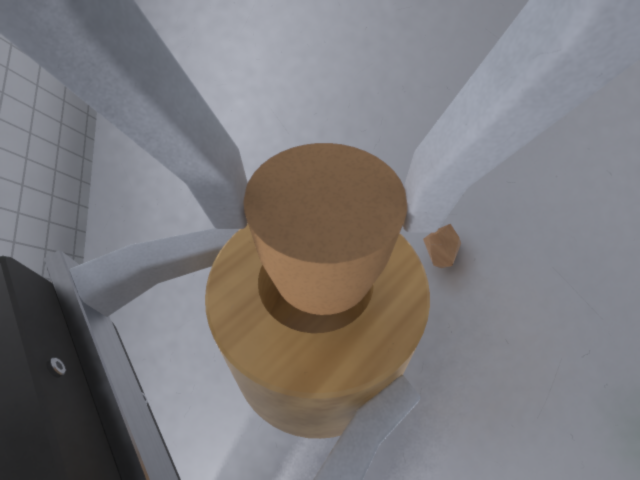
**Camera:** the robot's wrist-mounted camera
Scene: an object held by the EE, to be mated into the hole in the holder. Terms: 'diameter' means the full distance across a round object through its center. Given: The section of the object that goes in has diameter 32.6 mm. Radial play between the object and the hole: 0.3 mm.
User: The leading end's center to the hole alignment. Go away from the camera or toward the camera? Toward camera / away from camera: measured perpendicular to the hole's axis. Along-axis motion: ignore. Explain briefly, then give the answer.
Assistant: Leading end at x=323, y=270, hole at x=315, y=279
Gap along the axis ≈ 7.3 mm
Pushed straight in, it lands at x=322, y=284
Its miss has a component of 4.9 px toward the camera
Scale that way ≈ 3.01 px/mm
Offset = 4.9 / 3.01 = 1.6 mm
Answer: away

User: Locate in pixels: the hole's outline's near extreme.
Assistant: x=315, y=333

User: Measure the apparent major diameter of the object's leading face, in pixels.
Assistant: 98 px

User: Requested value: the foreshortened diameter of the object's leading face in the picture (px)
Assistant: 83 px

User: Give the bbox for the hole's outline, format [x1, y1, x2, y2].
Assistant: [257, 233, 373, 333]

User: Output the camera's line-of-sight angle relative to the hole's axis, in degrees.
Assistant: 32°

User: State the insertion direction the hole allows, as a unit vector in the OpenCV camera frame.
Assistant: [0.00, 0.61, 0.80]

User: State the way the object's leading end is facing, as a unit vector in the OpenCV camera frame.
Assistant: [-0.01, 0.60, 0.80]

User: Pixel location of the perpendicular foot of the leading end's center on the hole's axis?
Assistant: x=315, y=264
